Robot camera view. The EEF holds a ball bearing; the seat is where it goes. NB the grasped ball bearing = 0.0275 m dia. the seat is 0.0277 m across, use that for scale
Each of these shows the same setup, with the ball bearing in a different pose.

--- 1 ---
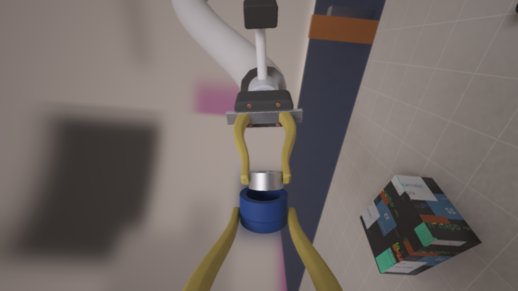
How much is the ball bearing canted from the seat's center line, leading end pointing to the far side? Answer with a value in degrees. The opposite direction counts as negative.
-12
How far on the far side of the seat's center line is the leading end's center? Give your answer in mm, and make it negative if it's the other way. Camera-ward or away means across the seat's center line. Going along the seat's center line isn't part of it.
1.7
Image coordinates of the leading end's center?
(265, 187)
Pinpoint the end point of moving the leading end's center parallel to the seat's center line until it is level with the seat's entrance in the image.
(265, 192)

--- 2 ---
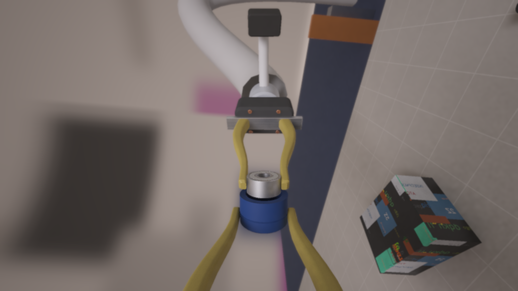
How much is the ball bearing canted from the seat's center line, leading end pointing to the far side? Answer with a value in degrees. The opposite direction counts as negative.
0
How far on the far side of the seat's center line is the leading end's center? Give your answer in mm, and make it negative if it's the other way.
0.0
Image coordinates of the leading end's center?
(263, 190)
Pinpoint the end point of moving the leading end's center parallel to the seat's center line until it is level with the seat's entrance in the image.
(263, 193)

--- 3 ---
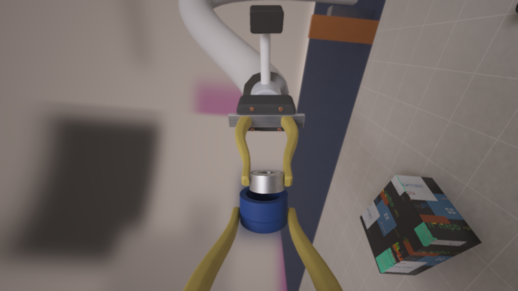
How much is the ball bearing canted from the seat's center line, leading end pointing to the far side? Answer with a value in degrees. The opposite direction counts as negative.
-7
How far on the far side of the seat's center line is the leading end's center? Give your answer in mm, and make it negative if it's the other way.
-1.4
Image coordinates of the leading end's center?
(266, 188)
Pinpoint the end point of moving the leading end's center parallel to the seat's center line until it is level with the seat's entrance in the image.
(266, 193)

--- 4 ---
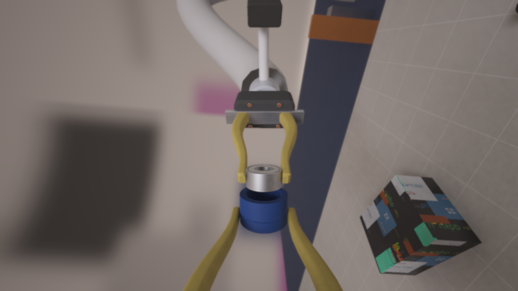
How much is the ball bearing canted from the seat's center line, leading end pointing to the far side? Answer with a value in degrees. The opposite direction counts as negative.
0
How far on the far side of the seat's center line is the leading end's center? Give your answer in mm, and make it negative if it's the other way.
-6.4
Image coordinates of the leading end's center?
(263, 185)
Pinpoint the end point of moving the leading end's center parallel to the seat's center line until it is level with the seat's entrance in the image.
(263, 196)

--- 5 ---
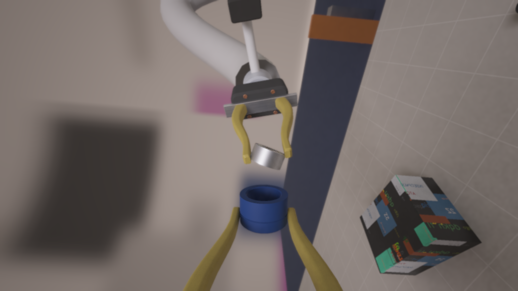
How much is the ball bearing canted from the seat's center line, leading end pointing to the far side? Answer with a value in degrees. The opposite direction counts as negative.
-5
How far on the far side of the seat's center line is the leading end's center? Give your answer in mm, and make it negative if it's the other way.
9.0
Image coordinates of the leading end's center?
(264, 163)
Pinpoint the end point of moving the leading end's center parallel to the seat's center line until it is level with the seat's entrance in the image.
(264, 188)

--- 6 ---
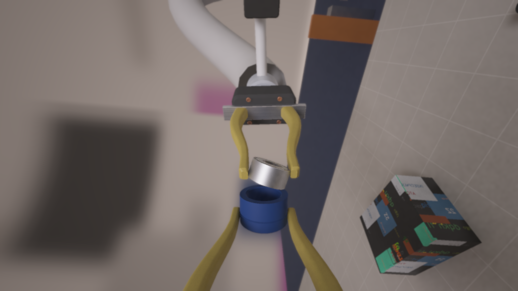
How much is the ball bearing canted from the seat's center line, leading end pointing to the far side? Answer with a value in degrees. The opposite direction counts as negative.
-6
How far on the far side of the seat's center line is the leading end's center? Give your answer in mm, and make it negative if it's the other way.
-20.0
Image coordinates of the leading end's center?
(265, 181)
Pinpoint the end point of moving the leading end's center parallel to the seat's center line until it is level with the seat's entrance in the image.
(265, 204)

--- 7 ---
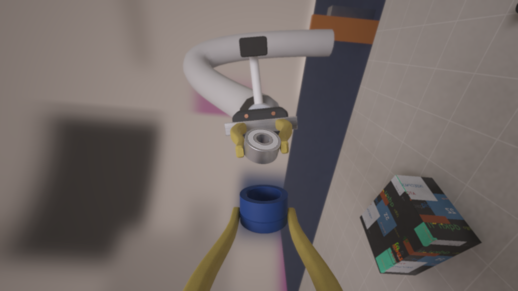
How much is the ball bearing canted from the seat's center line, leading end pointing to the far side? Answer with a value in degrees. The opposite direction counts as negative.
32
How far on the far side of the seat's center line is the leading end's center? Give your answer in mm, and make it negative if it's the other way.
2.0
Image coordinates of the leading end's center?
(260, 151)
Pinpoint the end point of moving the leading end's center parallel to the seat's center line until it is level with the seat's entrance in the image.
(260, 192)
